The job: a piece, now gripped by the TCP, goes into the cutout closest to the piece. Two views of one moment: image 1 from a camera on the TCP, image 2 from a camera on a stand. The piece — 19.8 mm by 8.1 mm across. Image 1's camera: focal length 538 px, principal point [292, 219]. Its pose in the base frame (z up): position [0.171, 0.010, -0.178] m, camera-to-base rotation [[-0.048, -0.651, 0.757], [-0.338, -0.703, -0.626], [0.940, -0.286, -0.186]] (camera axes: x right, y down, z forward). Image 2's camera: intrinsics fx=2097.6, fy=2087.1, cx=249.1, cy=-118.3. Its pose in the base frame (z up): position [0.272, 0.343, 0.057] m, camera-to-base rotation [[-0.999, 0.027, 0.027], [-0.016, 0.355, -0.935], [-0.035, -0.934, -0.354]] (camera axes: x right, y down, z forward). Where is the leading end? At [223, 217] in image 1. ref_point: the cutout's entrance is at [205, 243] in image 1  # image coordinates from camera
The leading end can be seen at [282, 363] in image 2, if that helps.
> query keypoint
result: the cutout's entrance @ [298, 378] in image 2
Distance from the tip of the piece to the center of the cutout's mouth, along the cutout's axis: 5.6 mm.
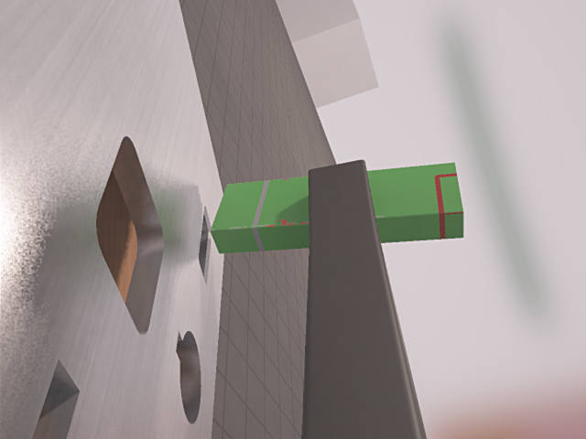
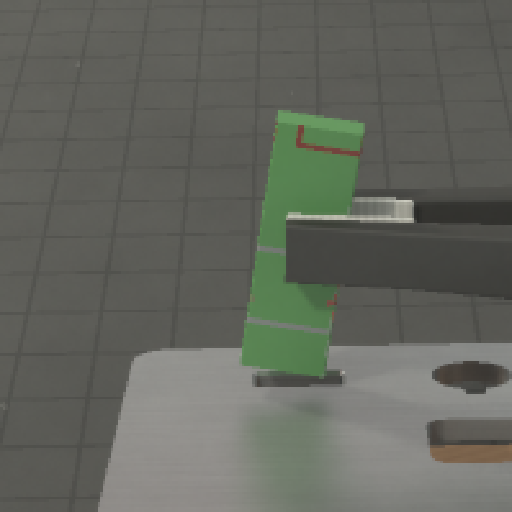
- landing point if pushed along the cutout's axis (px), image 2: [283, 386]
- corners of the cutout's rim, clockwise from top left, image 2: [255, 372], [341, 371], [342, 384], [255, 385]
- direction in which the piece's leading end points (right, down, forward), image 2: [-0.14, 0.96, 0.23]
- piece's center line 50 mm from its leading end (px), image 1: [416, 202]
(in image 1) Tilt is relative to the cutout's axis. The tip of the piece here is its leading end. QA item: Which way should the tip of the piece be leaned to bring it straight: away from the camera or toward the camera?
The tip should be leaned 11.8° toward the camera.
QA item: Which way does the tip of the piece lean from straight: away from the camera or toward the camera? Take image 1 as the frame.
The tip leans 11.8° away from the camera.
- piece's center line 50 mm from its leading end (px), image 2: [314, 164]
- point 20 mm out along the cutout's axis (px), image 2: [296, 296]
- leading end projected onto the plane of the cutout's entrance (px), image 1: [202, 220]
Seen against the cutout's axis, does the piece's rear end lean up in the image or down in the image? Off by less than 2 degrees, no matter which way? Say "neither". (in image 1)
neither
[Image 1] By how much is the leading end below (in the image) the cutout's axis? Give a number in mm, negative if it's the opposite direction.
-6
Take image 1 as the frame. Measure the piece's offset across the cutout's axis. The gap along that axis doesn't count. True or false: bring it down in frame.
True
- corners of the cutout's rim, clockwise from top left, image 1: [205, 207], [211, 230], [206, 283], [199, 259]
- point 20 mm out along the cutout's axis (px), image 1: [280, 236]
